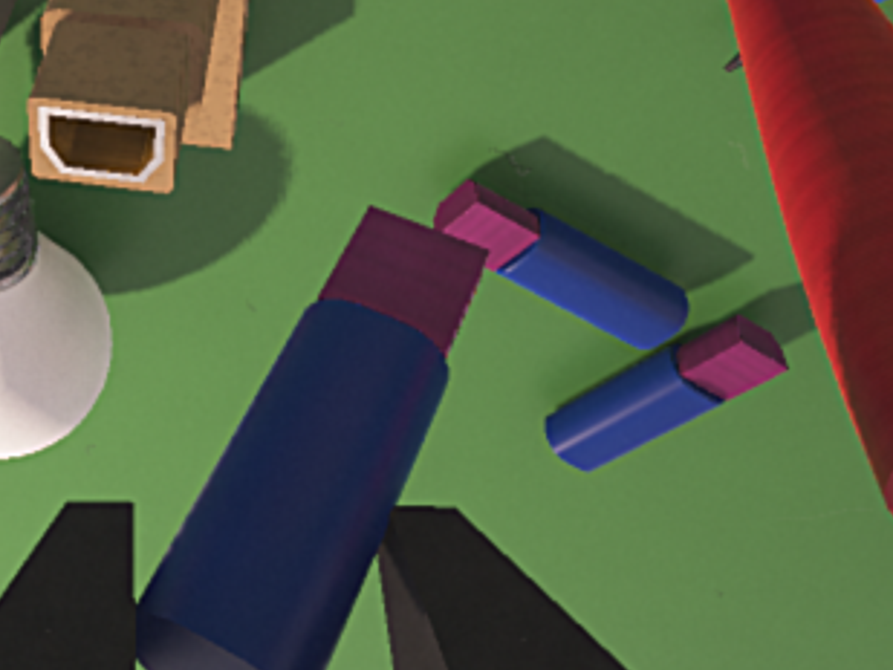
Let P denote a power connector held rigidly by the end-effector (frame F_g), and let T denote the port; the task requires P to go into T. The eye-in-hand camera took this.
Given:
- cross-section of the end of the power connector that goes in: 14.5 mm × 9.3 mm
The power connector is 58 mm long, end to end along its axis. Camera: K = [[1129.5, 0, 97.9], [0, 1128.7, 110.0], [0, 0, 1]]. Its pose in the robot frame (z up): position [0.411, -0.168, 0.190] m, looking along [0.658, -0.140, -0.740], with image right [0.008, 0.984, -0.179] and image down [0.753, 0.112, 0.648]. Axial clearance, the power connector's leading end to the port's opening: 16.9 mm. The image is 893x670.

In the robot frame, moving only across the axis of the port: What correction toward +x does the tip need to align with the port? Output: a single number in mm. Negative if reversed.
5

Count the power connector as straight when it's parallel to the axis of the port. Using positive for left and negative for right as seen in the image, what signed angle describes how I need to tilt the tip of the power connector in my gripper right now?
20°

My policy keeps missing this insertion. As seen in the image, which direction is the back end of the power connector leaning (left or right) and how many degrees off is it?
Left, 20 degrees

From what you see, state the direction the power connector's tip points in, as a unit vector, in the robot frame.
[0.01, 0.34, -0.94]

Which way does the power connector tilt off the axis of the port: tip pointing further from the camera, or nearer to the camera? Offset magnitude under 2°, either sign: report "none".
none

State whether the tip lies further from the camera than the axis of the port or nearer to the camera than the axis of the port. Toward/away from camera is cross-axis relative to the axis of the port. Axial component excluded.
nearer

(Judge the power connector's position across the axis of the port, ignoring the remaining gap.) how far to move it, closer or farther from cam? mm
farther, 5 mm

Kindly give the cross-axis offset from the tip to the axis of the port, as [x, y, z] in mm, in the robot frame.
[4.8, -42.3, 0.0]

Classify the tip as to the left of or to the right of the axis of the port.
right

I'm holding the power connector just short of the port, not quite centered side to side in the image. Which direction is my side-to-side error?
Rightward.

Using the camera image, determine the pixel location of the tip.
(422, 252)

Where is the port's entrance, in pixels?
(101, 146)

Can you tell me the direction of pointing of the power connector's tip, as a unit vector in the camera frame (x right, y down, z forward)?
[0.51, -0.56, 0.65]

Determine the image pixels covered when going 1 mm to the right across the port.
7.1

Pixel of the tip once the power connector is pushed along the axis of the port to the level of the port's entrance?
(418, 156)

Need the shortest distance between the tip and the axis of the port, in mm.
43 mm
